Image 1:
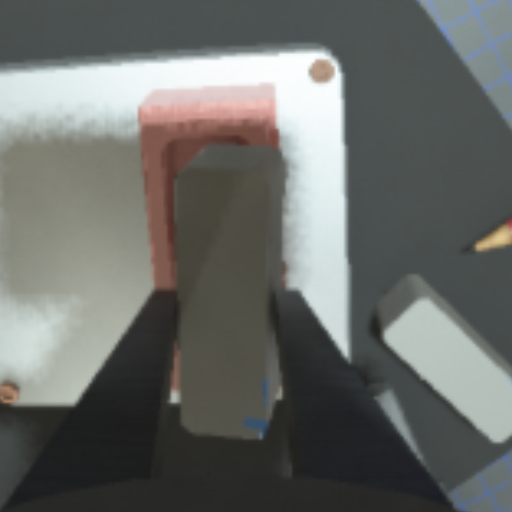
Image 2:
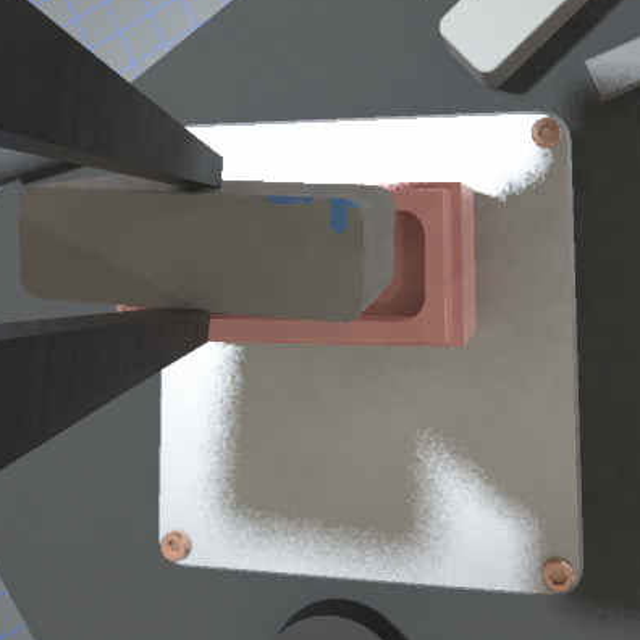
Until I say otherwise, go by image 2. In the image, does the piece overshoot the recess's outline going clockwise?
Yes.
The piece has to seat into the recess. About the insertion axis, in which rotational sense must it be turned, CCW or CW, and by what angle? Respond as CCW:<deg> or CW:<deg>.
CCW:4
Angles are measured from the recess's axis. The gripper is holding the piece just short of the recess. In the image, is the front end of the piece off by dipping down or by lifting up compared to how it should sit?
up
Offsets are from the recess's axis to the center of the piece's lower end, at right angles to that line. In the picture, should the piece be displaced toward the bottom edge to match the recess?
Yes
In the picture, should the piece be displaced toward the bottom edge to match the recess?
Yes
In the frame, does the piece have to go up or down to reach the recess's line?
It has to go down in the frame.
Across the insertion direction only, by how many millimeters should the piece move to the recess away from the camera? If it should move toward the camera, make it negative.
-1.5 mm
